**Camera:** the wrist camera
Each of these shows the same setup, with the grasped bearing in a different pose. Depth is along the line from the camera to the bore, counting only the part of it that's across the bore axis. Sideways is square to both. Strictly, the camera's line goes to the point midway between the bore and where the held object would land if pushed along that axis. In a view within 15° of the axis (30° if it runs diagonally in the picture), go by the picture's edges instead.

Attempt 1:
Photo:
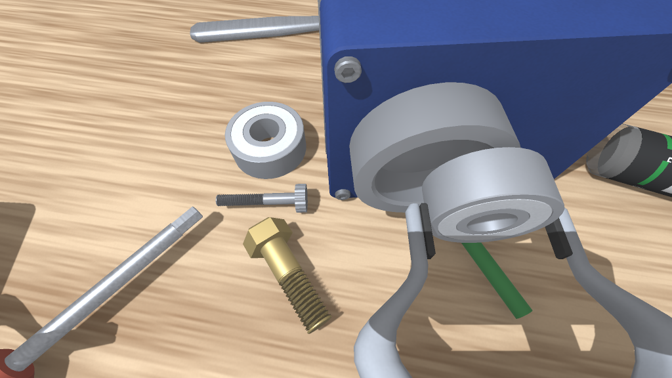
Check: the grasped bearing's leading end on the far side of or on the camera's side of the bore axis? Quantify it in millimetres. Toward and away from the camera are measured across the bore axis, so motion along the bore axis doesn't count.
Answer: Far side, 7 mm
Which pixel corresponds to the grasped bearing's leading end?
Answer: (480, 181)

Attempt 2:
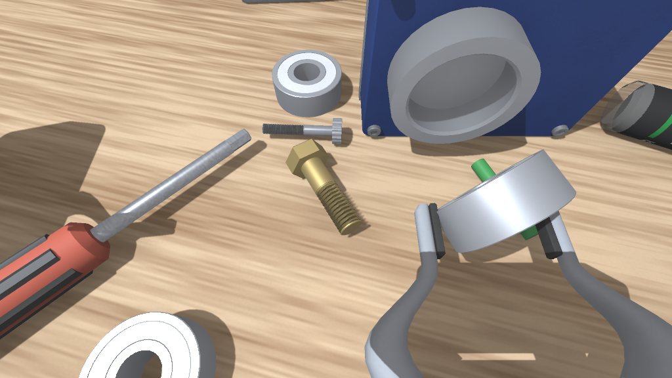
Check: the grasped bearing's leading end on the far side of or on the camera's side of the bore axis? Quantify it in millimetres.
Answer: 0 mm
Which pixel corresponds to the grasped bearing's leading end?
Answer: (483, 183)

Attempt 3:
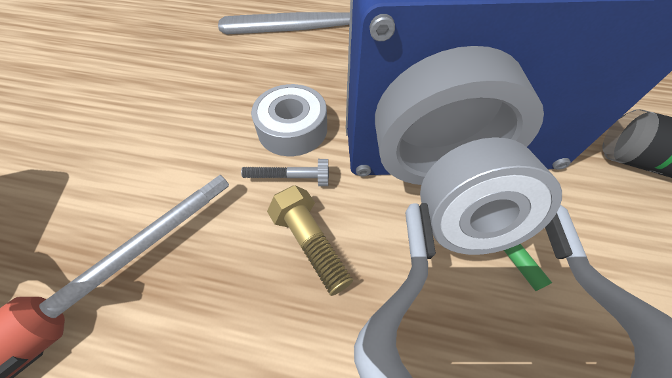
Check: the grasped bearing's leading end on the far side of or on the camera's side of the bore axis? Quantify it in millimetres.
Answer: Far side, 7 mm
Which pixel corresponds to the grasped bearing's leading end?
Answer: (476, 185)

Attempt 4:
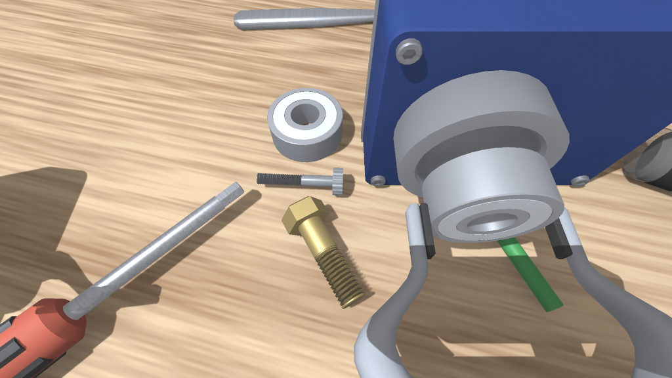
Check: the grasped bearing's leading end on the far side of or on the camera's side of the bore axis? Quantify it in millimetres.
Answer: 0 mm
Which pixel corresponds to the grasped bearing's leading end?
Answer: (480, 181)

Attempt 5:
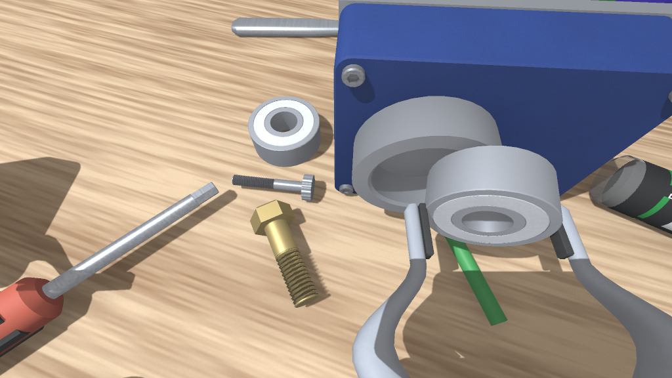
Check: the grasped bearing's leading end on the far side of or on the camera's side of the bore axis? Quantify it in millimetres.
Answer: Camera's side, 1 mm
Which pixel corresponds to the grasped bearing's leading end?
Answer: (486, 182)

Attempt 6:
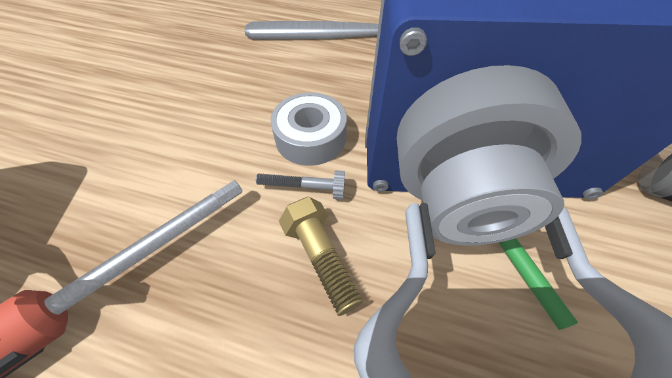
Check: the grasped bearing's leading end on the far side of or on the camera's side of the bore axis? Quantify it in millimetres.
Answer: Far side, 4 mm
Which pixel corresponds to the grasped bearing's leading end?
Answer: (479, 182)

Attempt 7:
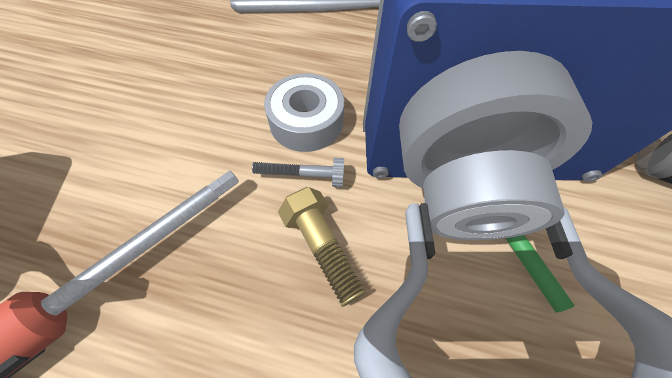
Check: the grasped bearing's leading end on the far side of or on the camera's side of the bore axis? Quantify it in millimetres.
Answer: Far side, 5 mm
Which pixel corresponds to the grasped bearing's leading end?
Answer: (482, 181)

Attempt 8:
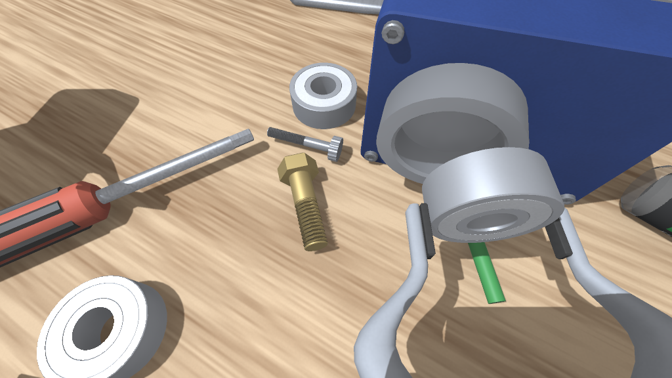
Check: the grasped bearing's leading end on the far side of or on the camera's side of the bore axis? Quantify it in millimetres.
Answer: Camera's side, 3 mm
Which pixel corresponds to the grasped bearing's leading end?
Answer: (480, 181)
